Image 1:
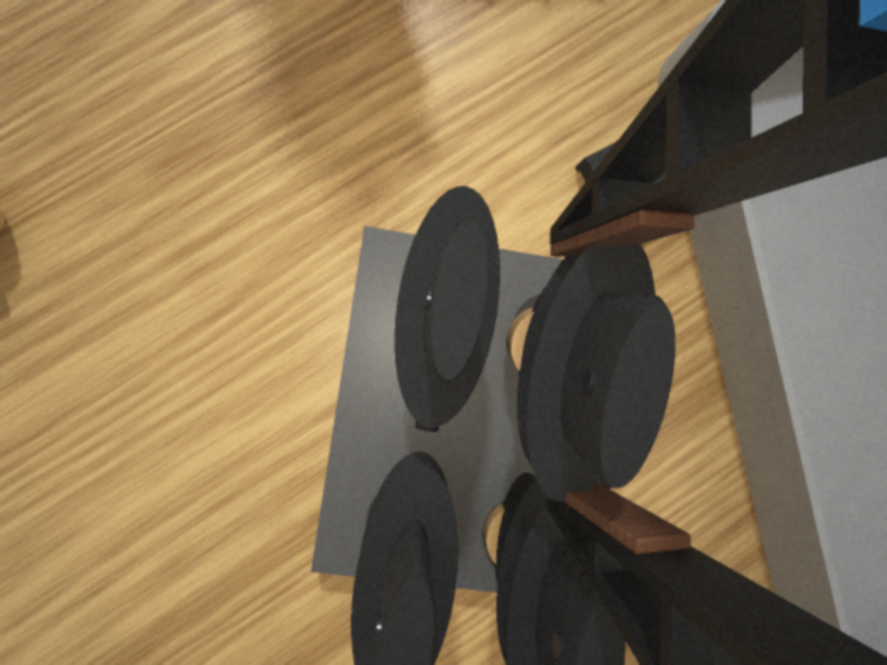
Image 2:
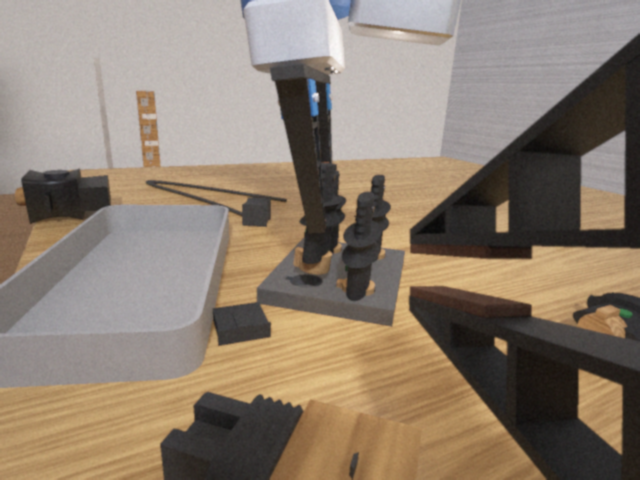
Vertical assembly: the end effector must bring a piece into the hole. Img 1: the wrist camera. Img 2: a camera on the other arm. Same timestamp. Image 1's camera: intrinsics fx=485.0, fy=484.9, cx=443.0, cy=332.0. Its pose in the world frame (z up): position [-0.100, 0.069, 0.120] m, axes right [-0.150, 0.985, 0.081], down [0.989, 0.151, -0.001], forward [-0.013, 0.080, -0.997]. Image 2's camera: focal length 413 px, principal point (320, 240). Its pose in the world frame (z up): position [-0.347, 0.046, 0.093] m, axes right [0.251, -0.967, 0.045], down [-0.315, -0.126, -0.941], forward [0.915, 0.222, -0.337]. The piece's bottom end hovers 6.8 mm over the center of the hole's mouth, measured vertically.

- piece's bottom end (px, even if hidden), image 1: (541, 341)
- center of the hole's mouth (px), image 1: (549, 330)
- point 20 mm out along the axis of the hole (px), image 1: (572, 330)
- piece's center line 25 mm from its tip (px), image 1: (562, 354)
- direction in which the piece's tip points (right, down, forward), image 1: [-0.01, -0.10, 0.99]
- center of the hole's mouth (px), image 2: (306, 279)
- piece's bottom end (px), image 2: (313, 269)
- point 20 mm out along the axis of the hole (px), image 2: (307, 251)
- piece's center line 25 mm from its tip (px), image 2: (318, 232)
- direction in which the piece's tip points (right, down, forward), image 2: [-0.13, 0.96, 0.24]
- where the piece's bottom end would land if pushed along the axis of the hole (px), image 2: (313, 278)
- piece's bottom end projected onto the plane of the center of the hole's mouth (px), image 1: (534, 341)
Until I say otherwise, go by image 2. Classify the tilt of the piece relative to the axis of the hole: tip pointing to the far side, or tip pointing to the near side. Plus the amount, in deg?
5 degrees to the near side
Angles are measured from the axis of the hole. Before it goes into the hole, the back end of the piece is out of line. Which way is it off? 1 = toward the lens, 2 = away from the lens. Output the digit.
2
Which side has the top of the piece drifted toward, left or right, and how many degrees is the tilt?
Right, 5°
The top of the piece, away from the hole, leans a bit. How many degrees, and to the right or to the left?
5° to the right
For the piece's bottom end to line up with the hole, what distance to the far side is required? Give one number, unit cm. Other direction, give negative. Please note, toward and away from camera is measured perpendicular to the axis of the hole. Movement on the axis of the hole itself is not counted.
-0.26
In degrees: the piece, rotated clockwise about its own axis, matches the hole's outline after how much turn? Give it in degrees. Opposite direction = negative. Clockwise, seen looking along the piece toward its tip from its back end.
-3
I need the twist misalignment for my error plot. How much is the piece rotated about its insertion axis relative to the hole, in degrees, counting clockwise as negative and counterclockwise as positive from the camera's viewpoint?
-3°
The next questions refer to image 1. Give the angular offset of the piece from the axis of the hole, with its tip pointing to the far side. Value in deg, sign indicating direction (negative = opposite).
4
